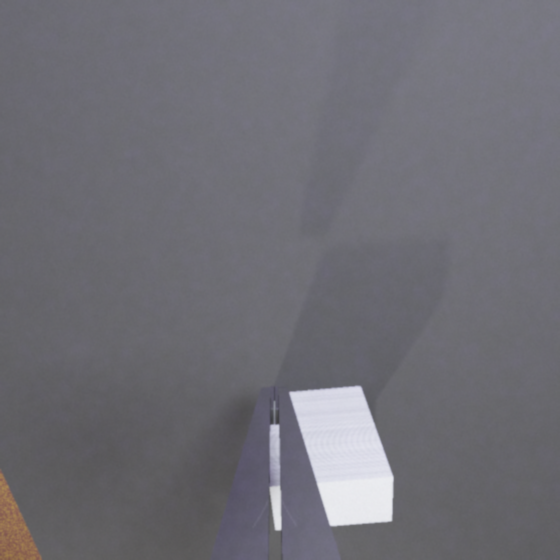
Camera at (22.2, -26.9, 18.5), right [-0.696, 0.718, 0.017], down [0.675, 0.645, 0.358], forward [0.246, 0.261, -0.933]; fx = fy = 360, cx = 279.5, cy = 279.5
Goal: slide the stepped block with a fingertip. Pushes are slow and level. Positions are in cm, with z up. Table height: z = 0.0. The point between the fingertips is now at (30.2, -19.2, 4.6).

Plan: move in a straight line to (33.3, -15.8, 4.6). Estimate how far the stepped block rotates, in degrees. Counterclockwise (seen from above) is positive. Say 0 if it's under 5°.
14

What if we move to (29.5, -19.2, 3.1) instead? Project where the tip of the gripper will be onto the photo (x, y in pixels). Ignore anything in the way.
(284, 366)

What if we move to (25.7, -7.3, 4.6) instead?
(495, 469)

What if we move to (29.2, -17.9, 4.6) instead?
(307, 397)
